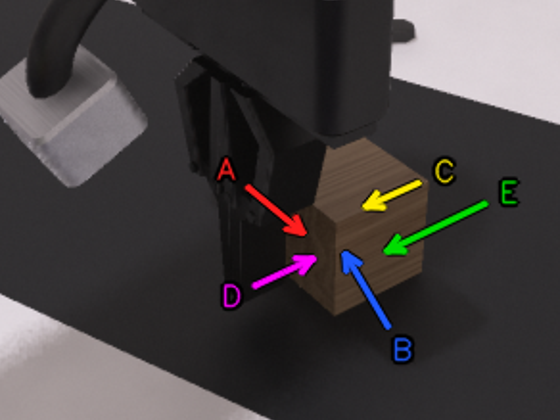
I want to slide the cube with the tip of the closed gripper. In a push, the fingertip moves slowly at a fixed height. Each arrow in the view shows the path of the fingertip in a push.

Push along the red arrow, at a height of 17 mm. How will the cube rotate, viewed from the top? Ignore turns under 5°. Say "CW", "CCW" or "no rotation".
CCW
